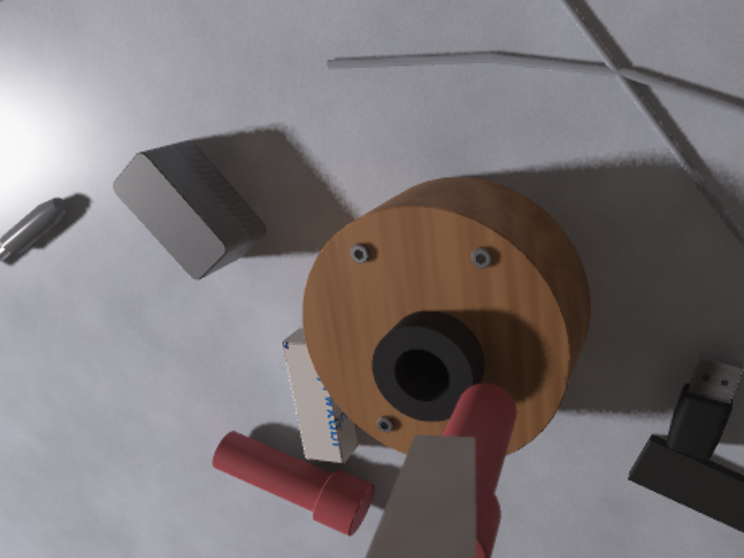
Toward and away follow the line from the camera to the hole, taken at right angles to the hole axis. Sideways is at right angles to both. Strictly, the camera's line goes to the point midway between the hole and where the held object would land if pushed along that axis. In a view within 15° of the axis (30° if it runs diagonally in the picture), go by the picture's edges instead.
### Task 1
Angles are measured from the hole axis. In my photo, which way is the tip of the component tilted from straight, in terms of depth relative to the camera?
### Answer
Away from the camera
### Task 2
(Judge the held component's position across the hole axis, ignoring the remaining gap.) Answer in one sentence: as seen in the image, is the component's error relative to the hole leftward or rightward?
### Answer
Its error is rightward.
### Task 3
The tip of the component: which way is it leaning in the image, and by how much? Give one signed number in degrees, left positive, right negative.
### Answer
4.0°
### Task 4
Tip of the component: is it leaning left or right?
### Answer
Left.
